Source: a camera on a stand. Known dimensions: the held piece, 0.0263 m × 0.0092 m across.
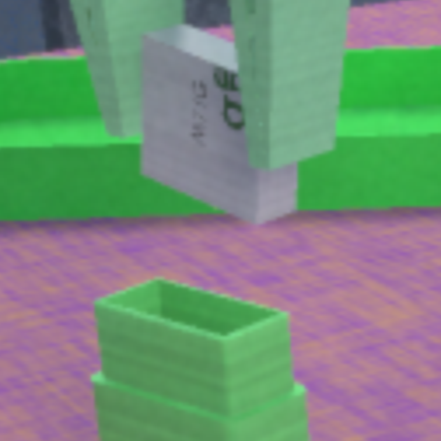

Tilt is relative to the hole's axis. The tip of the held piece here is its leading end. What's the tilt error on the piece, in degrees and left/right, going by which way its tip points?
6° left

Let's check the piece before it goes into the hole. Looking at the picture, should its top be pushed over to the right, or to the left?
Left

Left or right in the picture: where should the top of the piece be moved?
Left

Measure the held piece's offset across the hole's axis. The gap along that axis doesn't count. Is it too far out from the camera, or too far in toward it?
Too far in toward the camera, 14.9 mm.

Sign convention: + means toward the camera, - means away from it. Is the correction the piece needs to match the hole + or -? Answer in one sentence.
The correction is -.

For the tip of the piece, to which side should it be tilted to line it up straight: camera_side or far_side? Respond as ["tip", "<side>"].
["tip", "camera_side"]

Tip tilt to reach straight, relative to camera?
7° toward the camera.

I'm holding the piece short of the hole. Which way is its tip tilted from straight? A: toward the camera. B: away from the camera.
B

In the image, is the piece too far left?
No
